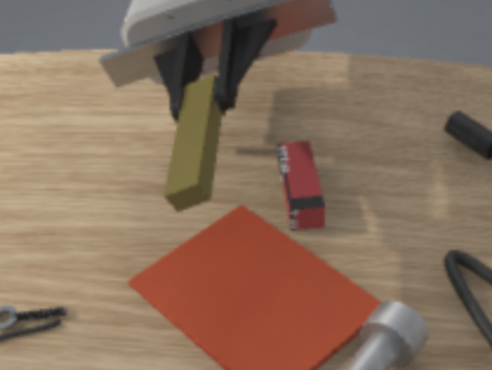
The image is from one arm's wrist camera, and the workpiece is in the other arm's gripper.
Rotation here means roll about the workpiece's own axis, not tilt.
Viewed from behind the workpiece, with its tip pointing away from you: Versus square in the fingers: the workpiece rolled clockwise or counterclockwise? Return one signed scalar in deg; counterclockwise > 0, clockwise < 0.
-7.1
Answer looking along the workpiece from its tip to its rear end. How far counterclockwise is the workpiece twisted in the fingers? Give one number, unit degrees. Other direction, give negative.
7.1
